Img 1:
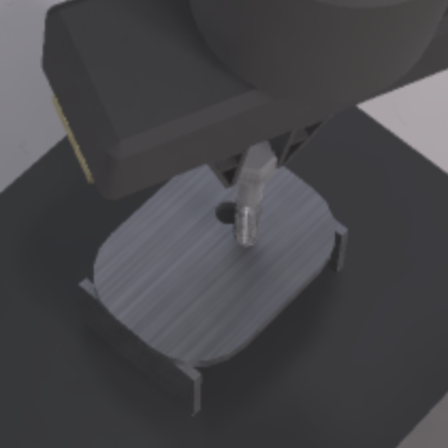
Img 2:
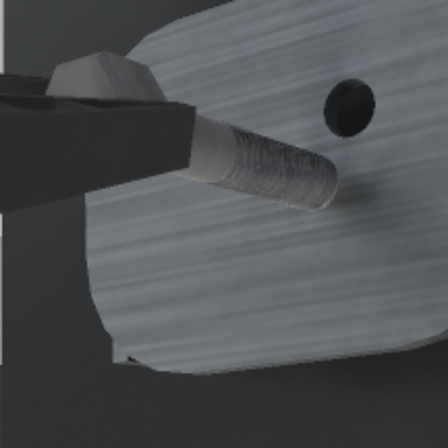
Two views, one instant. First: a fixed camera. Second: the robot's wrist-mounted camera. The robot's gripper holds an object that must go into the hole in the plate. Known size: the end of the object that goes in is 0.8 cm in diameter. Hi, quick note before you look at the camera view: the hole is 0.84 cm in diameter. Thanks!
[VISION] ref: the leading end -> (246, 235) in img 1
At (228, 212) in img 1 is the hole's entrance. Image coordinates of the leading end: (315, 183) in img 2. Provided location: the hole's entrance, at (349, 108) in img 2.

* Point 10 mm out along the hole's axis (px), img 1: (229, 196)
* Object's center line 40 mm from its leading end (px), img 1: (251, 165)
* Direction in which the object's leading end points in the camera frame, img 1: [-0.03, 0.57, 0.82]
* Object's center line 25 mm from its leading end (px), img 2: (201, 148)
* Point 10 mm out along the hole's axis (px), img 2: (308, 92)
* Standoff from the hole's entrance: 3.6 mm
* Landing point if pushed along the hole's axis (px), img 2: (329, 187)
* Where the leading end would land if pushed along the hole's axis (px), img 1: (245, 241)

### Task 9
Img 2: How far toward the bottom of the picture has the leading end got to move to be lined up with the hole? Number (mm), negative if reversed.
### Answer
-11.3

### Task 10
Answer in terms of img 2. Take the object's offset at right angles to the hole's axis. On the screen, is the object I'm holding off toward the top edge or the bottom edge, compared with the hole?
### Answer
bottom

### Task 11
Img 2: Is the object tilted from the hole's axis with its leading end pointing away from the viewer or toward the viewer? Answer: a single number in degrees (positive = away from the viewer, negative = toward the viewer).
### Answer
+0.4
